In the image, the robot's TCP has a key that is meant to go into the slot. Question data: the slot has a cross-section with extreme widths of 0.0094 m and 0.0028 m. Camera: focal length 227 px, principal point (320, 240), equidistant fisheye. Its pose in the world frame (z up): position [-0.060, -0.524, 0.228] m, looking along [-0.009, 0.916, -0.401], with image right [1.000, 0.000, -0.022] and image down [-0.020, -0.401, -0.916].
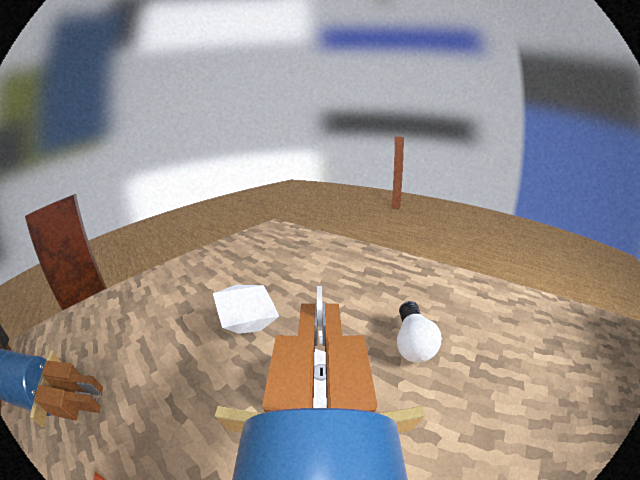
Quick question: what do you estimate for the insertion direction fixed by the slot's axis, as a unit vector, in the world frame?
[0.00, 0.00, -1.00]
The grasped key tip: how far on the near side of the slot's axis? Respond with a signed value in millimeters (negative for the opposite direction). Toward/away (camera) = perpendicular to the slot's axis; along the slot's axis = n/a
0.1
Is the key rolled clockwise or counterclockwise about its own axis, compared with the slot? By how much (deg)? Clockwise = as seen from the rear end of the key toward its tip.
Hard to tell from this view: probably between 19° clockwise and 11° counterclockwise. A closer look or another angle would help.
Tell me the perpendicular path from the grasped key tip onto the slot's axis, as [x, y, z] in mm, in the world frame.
[-0.2, 0.1, 0.0]
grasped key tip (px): (320, 342)
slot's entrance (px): (321, 371)
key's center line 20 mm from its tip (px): (320, 323)
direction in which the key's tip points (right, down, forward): [0.02, 0.92, 0.40]
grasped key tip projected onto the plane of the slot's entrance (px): (321, 371)
